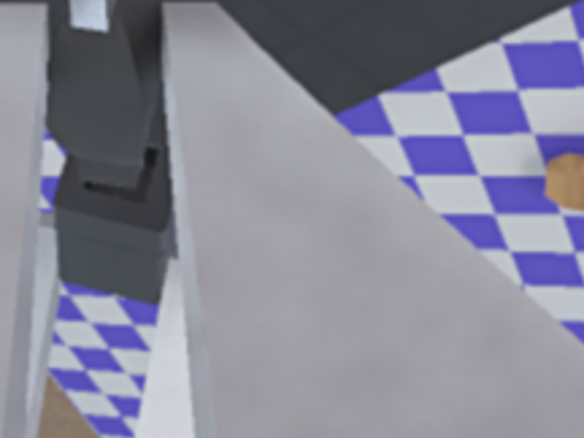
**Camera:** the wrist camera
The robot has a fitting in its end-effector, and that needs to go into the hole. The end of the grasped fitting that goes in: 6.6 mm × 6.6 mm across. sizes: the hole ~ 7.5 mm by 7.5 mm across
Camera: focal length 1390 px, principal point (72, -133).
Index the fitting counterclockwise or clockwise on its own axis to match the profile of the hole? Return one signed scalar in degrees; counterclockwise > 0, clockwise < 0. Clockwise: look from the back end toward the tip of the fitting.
-2
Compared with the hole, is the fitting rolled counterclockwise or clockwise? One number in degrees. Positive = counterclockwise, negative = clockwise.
+2
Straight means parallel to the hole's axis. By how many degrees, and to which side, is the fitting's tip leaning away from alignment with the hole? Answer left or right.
2 degrees, right
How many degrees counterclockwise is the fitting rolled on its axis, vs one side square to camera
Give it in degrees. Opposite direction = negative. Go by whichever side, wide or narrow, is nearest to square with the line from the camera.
-16
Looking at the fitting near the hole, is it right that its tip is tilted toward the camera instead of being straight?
Yes
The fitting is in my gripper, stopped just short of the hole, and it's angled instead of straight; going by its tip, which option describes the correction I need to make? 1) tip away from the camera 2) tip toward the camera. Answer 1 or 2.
1
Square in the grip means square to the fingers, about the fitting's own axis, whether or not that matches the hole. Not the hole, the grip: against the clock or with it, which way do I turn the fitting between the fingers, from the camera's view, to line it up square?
against
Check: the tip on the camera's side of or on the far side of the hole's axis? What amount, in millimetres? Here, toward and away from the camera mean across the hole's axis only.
Camera's side, 5.6 mm
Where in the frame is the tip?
(114, 163)
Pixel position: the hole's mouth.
(122, 167)
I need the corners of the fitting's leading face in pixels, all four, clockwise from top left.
(95, 139), (143, 147), (133, 188), (84, 180)
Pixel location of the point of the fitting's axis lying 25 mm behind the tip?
(103, 21)
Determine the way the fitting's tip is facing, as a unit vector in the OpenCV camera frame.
[0.06, 0.72, 0.69]
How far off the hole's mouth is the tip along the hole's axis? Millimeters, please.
11.8 mm
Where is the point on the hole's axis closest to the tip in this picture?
(122, 119)
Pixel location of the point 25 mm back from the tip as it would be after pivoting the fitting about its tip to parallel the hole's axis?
(113, 47)
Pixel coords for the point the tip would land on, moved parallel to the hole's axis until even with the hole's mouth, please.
(114, 209)
